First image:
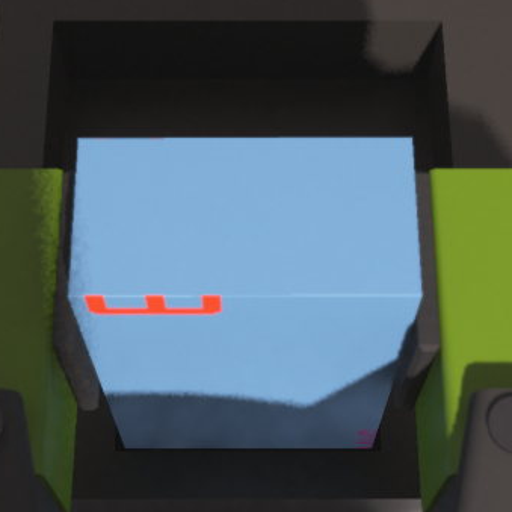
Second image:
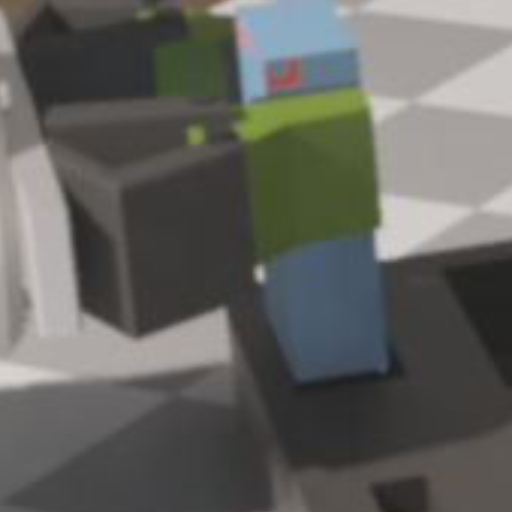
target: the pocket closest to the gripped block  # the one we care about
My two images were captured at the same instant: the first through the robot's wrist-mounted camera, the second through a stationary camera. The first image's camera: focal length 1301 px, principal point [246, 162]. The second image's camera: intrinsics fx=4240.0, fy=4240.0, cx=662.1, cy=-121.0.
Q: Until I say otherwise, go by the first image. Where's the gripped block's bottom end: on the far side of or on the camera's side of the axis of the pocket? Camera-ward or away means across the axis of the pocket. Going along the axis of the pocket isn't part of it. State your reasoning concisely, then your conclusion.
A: The first image: tip at [248, 388], pocket at [247, 380]
The second image: tip at [326, 341], pocket at [336, 348]
Let g be the gap along the axis, d the offset away from the first image's camera, and s the offset to the right in the first image
s ≈ 0.0 mm
In the first image it looks -0.9 mm out along the axis: 0.28 g + 0.96 d = -0.9
In the second image it looks 1.1 mm out along the axis: 0.93 g + 0.05 d - 0.37 s = 1.1
Solving: g = 1.3 mm, d = -1.3 mm
Final answer: Camera's side
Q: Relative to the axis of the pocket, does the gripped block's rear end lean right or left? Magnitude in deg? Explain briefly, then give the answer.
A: Tip at [248, 388]
50 mm back along its center line: [245, 220]
If it were straight, that would be at [249, 221]
The difference has a component of 4.0 px left
At about 11.94 px/mm, that's 4.0 / 11.94 = 0.3 mm
Its rear end leans asin(0.3 / 50) = 0° that way
Final answer: 0°
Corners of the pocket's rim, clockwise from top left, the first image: [120, 312], [375, 312], [381, 451], [114, 451]
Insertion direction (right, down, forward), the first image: [0.00, 0.44, 0.90]
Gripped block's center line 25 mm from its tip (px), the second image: [311, 189]
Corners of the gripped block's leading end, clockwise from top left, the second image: [267, 317], [356, 303], [388, 367], [295, 382]
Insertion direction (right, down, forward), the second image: [0.07, 0.96, 0.28]
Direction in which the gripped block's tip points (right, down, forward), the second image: [0.07, 0.96, 0.27]
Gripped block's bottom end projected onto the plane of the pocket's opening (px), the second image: [327, 349]
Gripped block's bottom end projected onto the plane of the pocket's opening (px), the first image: [248, 391]
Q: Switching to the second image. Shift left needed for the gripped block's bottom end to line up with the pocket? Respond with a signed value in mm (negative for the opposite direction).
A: -1.3
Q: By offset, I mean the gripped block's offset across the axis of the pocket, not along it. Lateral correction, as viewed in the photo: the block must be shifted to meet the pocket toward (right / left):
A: Right
